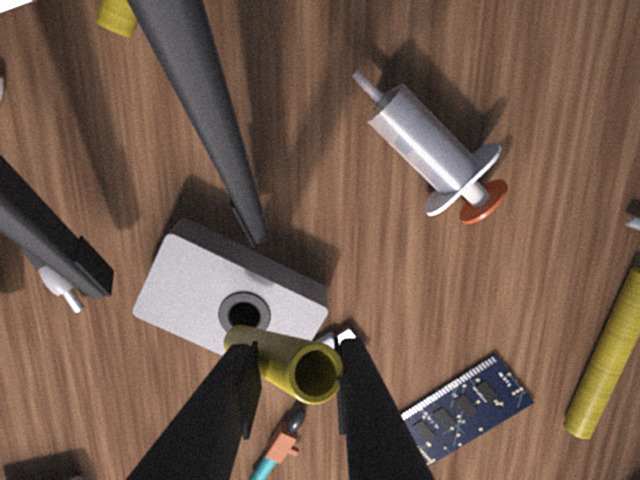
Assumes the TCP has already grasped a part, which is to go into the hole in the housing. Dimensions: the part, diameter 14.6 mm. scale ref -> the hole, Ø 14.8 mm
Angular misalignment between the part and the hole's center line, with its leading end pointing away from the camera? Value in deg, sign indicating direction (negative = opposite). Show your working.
Leading end at [240, 342]
50 mm back along its center line: [269, 353]
If it were straight, that would be at [216, 424]
The difference has a component of 65.0 px towards the camera
At about 2.53 px/mm, that's 65.0 / 2.53 = 25.7 mm
Its tail end leans asin(25.7 / 50) = 31° that way, so its leading end points away from the camera
Answer: 31
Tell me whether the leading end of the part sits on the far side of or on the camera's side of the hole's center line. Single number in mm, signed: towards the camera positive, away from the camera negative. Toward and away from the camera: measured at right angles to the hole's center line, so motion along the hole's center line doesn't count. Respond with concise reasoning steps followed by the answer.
Leading end at [240, 342], hole at [244, 316]
Gap along the axis ≈ 20.8 mm
Pushed straight in, it lands at [247, 318]
Its miss has a component of 1.0 px away from the camera
Scale that way ≈ 1.87 px/mm
Offset = 1.0 / 1.87 = 0.5 mm
Answer: -0.5
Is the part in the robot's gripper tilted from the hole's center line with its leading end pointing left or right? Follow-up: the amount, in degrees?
left, 11°
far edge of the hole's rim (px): [240, 329]
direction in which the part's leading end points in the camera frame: [-0.34, 0.13, 0.93]
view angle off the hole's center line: 30°
